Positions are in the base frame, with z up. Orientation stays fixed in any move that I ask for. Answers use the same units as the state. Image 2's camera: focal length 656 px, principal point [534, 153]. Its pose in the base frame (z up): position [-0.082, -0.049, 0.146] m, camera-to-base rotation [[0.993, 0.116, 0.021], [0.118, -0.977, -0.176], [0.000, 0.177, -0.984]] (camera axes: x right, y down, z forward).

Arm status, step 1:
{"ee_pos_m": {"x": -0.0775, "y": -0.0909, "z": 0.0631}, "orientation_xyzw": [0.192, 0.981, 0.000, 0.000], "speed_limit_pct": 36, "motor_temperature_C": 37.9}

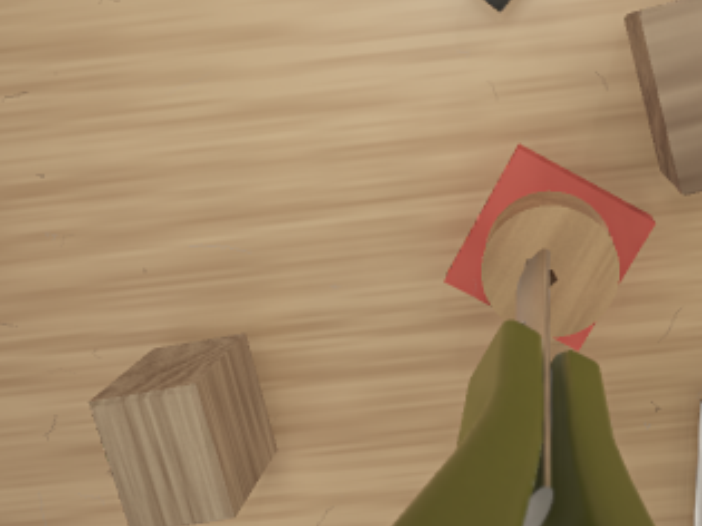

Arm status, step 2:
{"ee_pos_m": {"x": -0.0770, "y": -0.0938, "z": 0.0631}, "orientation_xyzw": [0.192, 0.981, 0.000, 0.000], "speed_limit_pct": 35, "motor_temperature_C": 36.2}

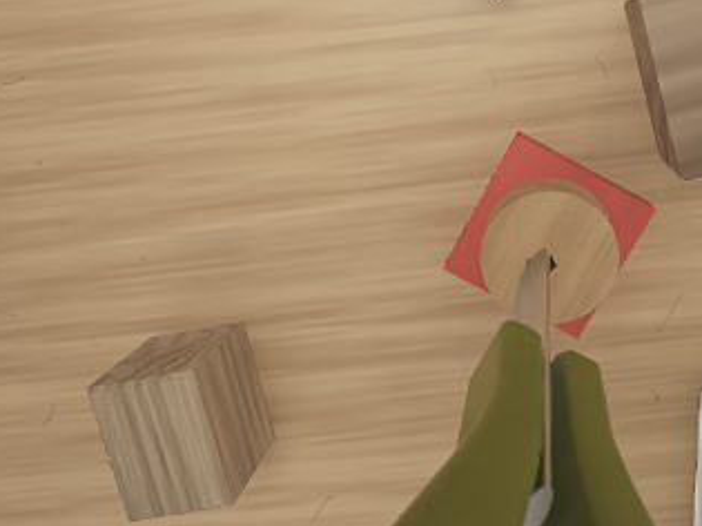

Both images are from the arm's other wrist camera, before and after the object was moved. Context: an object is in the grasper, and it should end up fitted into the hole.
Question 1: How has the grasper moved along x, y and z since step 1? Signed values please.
{"x": 0.0005, "y": -0.0029, "z": 0.0000}
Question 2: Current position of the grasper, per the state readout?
{"x": -0.0770, "y": -0.0938, "z": 0.0631}
